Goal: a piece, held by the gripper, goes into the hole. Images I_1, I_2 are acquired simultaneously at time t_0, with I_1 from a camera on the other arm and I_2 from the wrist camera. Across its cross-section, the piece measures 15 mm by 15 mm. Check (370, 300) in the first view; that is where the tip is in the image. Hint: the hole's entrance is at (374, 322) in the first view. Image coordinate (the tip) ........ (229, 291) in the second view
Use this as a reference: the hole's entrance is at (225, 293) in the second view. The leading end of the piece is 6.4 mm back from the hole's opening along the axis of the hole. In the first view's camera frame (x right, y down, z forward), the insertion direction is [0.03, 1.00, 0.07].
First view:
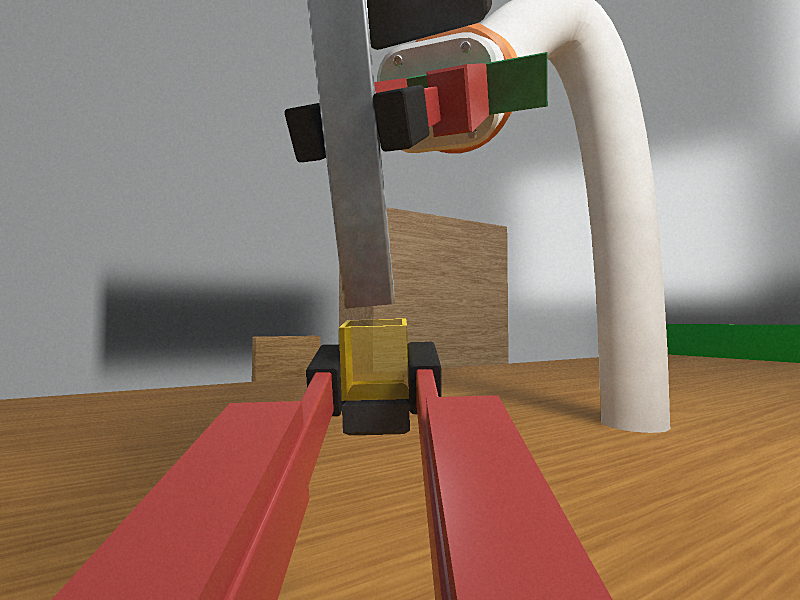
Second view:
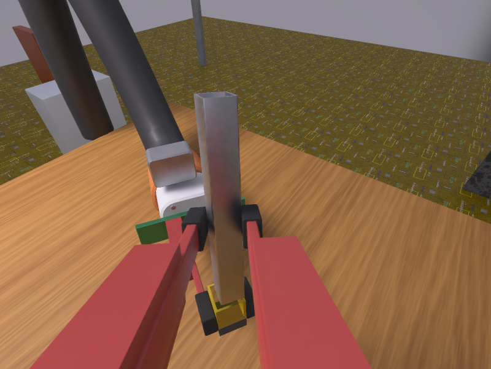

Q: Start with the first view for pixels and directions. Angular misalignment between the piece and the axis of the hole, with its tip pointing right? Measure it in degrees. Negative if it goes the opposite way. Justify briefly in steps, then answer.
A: Tip at (370, 300)
50 mm back along its center line: (352, 131)
If it were straight, that would be at (365, 136)
The difference has a component of 12.2 px left
At about 3.4 px/mm, that's 12.2 / 3.4 = 3.6 mm
Its tail end leans asin(3.6 / 50) = 4° that way, so its tip points right
Answer: 4
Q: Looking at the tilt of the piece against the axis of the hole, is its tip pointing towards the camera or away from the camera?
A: Away
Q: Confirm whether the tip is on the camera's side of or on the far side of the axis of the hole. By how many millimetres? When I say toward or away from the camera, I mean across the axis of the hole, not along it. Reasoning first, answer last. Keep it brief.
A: The first view: tip at (370, 300), hole at (374, 322)
The second view: tip at (229, 291), hole at (225, 293)
Let g be the gap along the axis, d the offset away from the first view's camera, and s the offset to the right in the first view
s ≈ -1.1 mm
In the first view it looks 6.8 mm out along the axis: 0.99 g + 0.11 d = 6.8
In the second view it looks 0.5 mm out along the axis: 0.52 g - 0.82 d - 0.23 s = 0.5
Solving: g = 6.4 mm, d = 3.8 mm
Answer: Far side, 3.8 mm
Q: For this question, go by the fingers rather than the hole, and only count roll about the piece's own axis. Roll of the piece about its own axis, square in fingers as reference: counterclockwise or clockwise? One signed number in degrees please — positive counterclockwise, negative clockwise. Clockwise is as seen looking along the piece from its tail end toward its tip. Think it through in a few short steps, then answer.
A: Across its tip, its midline runs from (346, 303) to (394, 298)
Square in the fingers, that would run from (348, 301) to (393, 300)
So it's rolled about 19° counterclockwise
Answer: 19
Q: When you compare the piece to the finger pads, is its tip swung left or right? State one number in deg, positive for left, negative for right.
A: 0
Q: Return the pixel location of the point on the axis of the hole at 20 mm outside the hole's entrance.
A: (372, 256)
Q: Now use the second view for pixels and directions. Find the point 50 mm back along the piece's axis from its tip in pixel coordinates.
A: (224, 223)
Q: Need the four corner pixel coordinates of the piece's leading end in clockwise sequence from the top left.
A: (213, 286), (236, 279), (245, 297), (221, 305)
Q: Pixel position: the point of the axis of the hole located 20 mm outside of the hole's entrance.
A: (223, 273)
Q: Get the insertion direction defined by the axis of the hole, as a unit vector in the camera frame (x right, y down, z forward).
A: [0.02, 0.80, 0.60]
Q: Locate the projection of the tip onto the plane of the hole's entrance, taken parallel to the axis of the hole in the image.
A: (229, 297)
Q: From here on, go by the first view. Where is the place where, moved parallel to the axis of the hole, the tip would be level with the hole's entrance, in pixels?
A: (371, 321)
